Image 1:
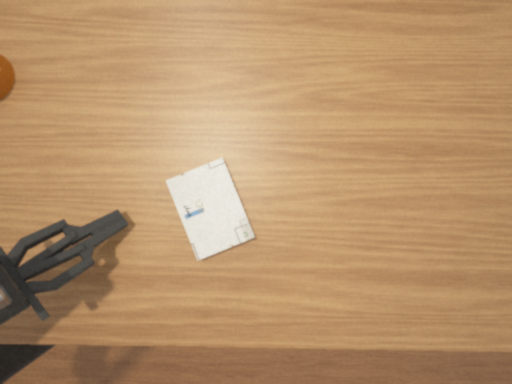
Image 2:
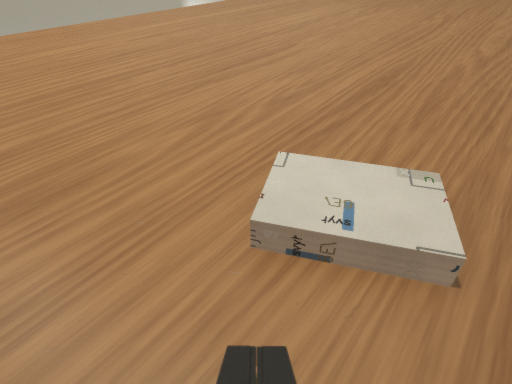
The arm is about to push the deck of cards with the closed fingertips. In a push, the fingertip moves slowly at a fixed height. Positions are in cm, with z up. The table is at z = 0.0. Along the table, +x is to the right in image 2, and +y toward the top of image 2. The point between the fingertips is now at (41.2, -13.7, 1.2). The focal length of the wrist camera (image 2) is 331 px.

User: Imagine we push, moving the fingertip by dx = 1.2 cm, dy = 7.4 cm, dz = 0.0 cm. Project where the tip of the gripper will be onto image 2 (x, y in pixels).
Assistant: (281, 212)

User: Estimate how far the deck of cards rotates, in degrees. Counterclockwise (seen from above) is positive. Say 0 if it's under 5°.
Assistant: -18

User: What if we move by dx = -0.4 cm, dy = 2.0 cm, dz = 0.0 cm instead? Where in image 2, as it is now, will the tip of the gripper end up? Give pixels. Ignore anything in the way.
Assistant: (245, 310)
